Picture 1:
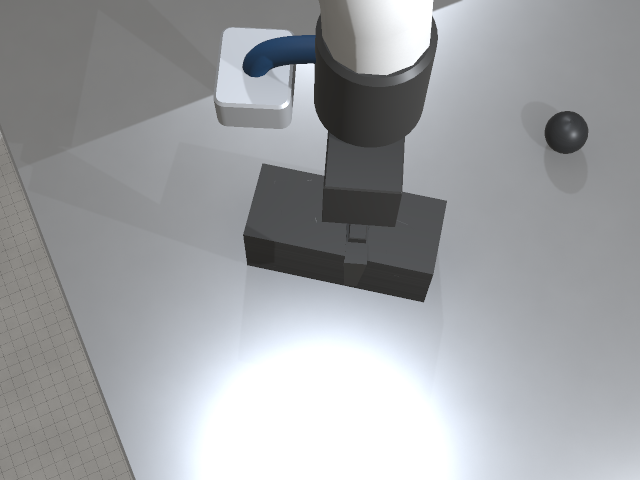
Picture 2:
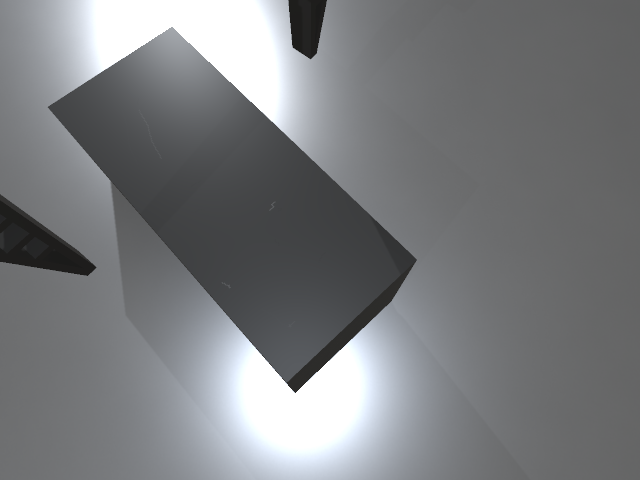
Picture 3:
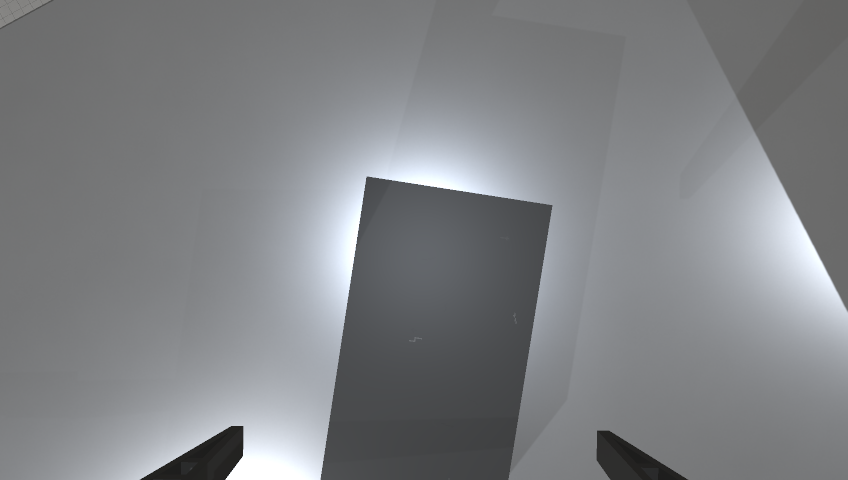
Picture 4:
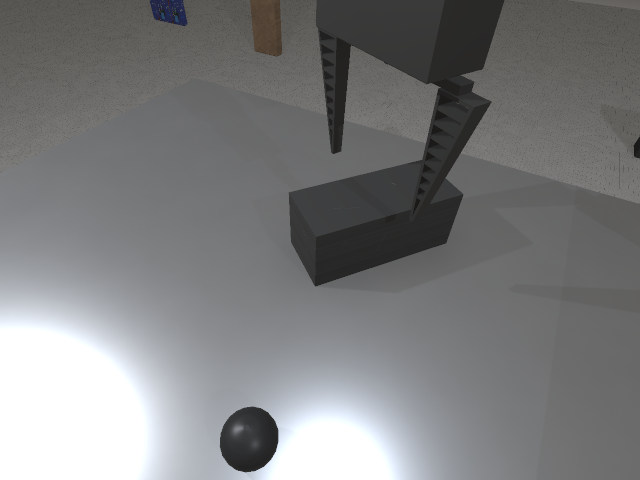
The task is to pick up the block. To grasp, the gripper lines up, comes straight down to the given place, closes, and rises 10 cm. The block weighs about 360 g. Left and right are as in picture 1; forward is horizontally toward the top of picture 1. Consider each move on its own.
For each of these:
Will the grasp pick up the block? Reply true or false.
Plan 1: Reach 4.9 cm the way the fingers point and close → true
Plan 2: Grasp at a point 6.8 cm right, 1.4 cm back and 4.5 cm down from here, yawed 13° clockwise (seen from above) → false
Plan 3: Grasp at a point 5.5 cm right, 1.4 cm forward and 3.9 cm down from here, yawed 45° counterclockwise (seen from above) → false
